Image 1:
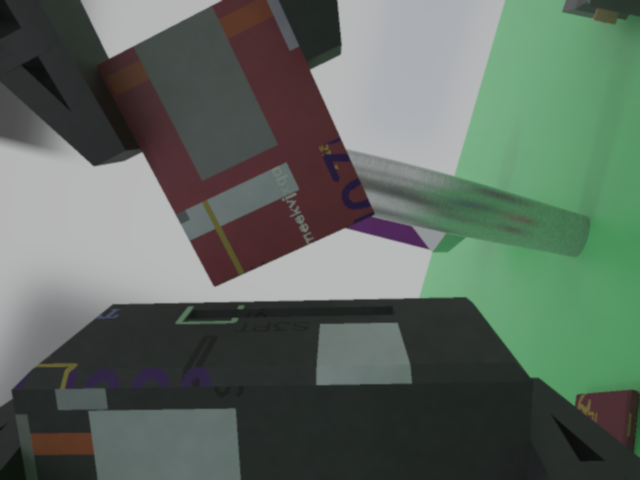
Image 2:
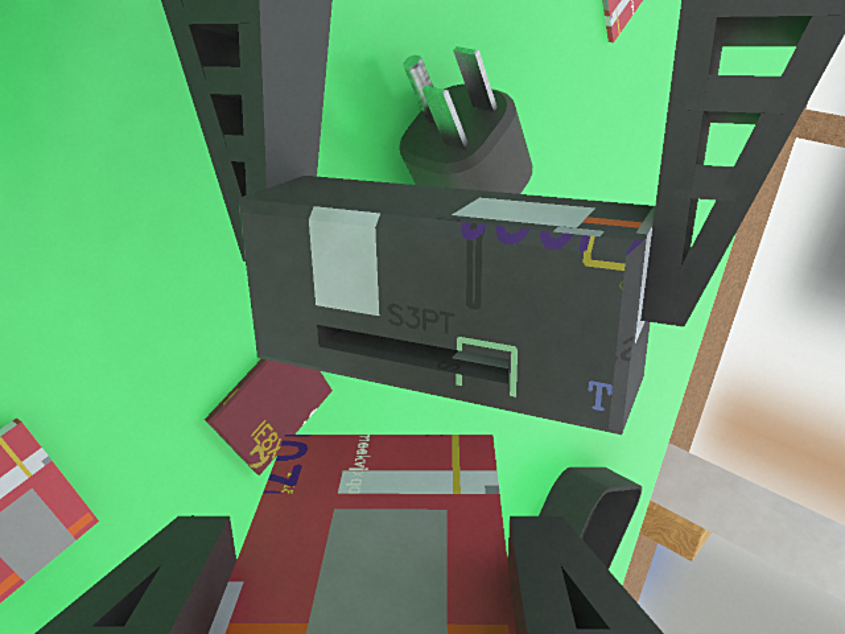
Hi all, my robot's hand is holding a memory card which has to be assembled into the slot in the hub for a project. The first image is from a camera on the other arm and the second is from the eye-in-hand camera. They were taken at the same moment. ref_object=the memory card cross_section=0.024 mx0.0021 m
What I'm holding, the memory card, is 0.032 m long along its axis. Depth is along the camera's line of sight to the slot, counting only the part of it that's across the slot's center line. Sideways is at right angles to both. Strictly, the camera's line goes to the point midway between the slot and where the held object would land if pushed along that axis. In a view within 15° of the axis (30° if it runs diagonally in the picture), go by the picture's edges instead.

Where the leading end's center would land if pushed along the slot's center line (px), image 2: (410, 418)
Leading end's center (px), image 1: (294, 250)
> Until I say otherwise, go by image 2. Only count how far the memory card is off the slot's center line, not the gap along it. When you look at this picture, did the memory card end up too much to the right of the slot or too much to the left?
right
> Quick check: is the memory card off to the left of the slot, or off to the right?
It's off to the right.
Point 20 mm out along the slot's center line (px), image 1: (284, 145)
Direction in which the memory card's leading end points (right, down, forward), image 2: [0.02, -0.40, 0.92]
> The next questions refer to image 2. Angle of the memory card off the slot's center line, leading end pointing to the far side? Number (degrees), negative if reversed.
+15
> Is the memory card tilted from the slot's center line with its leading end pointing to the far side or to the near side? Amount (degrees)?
15 degrees to the far side
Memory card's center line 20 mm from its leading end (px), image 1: (226, 112)
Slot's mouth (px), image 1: (291, 312)
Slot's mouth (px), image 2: (407, 352)
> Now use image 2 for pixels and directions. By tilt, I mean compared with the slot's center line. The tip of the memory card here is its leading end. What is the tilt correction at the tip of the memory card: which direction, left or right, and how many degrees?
Right, 18°
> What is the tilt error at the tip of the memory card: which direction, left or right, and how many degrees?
Left, 18°
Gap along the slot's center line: 5.7 mm
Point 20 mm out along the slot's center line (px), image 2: (313, 438)
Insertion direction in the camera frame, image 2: [0.42, -0.36, 0.83]
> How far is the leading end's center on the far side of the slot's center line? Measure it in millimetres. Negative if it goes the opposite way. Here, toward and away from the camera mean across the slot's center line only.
+6.7
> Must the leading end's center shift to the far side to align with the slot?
No
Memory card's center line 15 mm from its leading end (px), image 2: (377, 527)
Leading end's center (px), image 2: (389, 441)
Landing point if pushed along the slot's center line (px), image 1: (295, 290)
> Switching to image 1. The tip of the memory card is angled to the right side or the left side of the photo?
It is angled to the right side.
